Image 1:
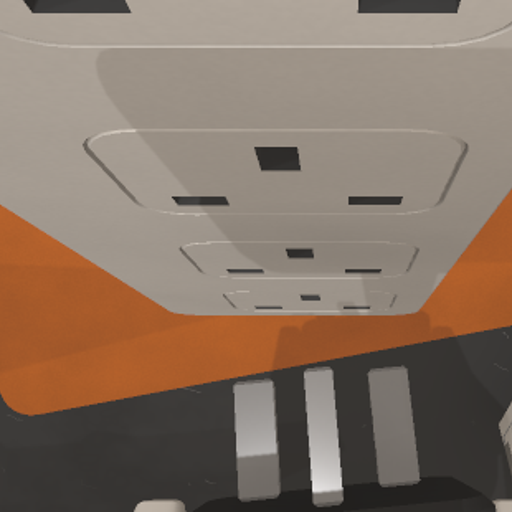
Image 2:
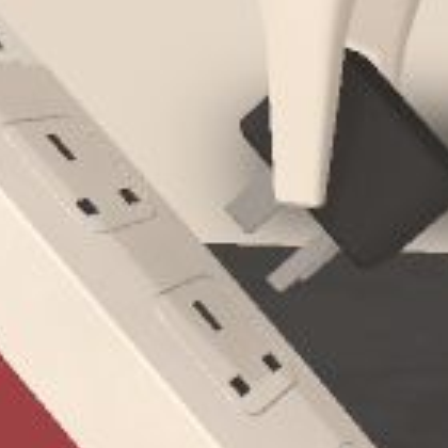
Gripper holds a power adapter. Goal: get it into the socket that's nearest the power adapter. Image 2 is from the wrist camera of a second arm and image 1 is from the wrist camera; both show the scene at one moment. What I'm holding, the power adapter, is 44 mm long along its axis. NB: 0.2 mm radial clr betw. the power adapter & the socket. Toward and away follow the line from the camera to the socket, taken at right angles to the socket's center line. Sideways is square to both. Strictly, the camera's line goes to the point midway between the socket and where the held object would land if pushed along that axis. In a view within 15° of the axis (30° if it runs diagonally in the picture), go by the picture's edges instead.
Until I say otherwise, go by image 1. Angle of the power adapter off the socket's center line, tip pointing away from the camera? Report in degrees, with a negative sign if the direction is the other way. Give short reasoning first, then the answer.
If it were straight, the power adapter would be seen about 87° from end-on
It's seen about 87° from end-on
Its back end leans 87 - 87 = 0°
Final answer: 0

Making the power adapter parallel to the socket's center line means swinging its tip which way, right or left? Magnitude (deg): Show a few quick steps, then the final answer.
Tip at [319, 371]
10 mm back along its center line: [325, 441]
If it were straight, that would be at [318, 441]
The difference has a component of 6.1 px right
At about 6.68 px/mm, that's 6.1 / 6.68 = 0.9 mm
Its back end leans asin(0.9 / 10) = 5° that way, so its tip points left
Final answer: Right, 5°

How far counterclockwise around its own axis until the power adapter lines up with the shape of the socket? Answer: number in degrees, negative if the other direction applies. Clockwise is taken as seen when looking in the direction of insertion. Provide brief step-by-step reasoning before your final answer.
Across its tip, its midline runs from [227, 380] to [410, 362]
Matched to the socket, that would run from [227, 380] to [410, 362]
So it's rolled about 0°
Final answer: 0

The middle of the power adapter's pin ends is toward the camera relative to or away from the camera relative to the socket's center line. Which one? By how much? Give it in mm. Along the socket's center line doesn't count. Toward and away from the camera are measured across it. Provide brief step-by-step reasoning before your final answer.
Image 1: tip at [319, 371], socket at [302, 262]
Image 2: tip at [259, 246], socket at [229, 341]
Let g be the gap along the axis, d the offset away from image 1's camera, and s the offset to the right in image 1
s ≈ 3.0 mm
In image 1 it looks 16.6 mm out along the axis: 0.98 g + 0.18 d = 16.6
In image 2 it looks -11.2 mm across the axis (down is positive): 0.99 d + 0.1 s = -11.2
Solving: g = 19.1 mm, d = -11.6 mm
Final answer: Toward, 11.6 mm
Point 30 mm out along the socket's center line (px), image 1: [299, 446]
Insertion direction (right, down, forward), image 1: [0.00, -0.93, 0.36]
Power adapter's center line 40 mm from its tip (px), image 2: [393, 127]
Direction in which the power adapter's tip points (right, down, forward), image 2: [-0.69, 0.59, 0.42]
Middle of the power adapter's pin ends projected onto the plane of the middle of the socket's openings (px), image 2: [201, 299]
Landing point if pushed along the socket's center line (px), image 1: [320, 249]
